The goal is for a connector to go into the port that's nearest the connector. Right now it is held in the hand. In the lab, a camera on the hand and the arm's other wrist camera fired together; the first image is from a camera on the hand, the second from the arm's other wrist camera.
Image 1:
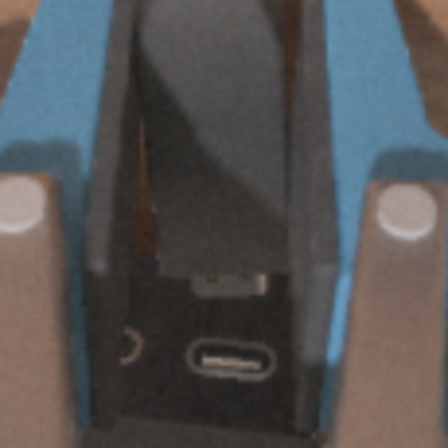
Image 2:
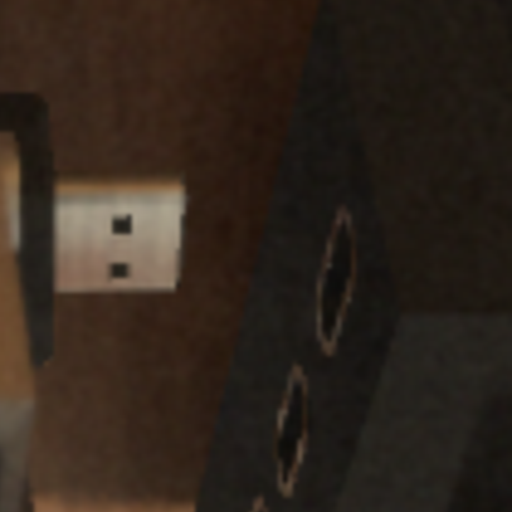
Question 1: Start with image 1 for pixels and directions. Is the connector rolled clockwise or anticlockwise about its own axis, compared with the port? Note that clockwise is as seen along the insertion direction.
Anticlockwise

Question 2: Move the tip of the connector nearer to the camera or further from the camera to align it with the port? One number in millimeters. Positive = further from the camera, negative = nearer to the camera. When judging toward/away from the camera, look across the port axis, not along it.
-3.8

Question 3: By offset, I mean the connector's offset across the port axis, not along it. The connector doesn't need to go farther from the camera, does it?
No, it doesn't.

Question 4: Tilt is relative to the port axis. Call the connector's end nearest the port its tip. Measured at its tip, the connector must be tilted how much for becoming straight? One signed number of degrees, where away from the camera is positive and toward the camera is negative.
+2°

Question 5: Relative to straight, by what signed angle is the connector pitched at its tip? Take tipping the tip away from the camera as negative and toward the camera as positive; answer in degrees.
+2°

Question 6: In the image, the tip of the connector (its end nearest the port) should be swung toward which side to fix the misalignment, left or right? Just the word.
left

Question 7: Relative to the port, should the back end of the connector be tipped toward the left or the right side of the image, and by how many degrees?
Toward the right side, 2 degrees
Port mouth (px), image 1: (231, 358)
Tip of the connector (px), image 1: (230, 288)
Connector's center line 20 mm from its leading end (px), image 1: (220, 163)
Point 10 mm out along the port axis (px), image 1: (230, 305)
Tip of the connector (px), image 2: (181, 229)
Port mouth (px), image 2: (336, 282)
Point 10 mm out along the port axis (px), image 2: (144, 283)
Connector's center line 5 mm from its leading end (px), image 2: (87, 230)
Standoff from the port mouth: 7.5 mm
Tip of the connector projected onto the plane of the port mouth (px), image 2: (321, 227)
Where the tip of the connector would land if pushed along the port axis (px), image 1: (230, 328)
